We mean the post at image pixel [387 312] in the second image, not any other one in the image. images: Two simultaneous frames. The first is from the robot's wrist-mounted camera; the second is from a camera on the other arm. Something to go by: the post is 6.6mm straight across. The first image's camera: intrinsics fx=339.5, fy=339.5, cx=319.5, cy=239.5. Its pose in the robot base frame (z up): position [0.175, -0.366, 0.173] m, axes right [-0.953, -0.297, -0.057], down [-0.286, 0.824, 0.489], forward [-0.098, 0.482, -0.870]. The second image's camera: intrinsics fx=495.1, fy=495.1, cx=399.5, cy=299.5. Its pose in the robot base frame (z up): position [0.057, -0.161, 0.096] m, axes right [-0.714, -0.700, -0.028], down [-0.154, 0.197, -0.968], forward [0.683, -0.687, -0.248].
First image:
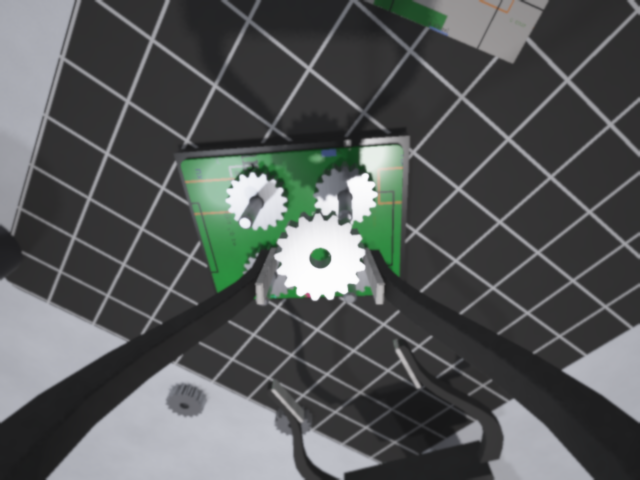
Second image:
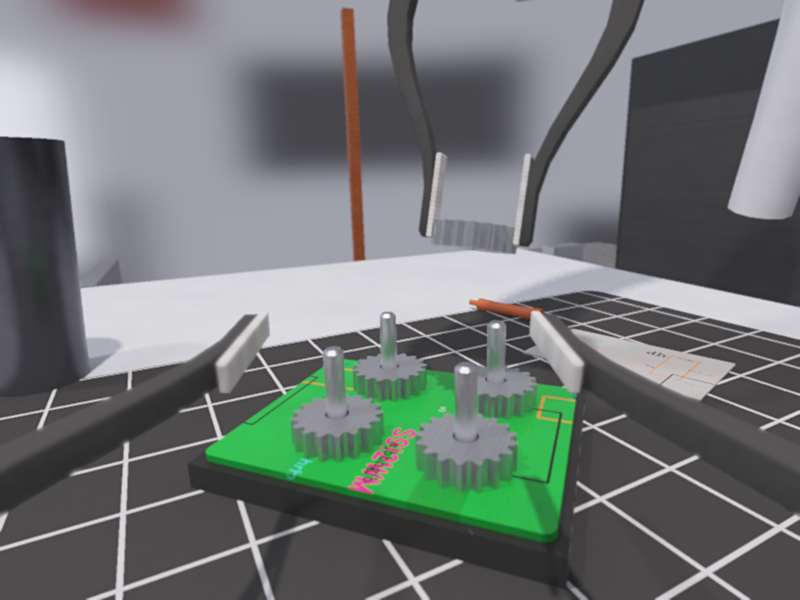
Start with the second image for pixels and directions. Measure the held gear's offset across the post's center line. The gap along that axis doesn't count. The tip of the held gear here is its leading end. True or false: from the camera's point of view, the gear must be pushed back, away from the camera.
True
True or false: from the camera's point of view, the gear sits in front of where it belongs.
True
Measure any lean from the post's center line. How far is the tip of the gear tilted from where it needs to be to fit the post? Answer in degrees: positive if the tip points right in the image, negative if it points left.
-8°
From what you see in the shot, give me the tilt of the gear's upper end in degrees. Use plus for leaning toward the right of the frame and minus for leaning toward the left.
8°
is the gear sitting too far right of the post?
yes
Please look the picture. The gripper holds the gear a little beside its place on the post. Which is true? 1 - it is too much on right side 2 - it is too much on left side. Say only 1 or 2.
1
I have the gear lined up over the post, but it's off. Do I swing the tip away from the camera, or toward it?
Away from the camera.
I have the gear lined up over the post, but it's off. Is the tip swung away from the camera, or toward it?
Toward the camera.
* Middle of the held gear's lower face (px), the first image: [320, 250]
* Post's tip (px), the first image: [245, 223]
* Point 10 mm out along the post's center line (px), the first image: [238, 234]
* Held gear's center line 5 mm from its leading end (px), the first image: [320, 254]
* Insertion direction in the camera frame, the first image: [0.06, -0.49, 0.87]
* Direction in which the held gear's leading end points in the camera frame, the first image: [0.00, -0.29, 0.96]
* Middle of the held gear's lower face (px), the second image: [473, 249]
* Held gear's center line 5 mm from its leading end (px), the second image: [475, 235]
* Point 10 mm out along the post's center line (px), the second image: [386, 288]
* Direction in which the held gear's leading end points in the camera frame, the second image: [-0.12, 0.99, 0.08]
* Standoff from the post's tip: 26 mm
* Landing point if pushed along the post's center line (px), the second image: [472, 319]
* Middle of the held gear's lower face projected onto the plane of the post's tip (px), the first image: [323, 218]
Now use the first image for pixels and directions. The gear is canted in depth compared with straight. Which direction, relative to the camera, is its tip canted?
Away from the camera
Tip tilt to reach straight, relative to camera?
13° toward the camera.
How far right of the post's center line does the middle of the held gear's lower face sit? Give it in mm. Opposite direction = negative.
31
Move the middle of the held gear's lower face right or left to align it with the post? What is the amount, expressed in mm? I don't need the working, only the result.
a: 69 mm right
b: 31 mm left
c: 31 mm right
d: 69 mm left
b
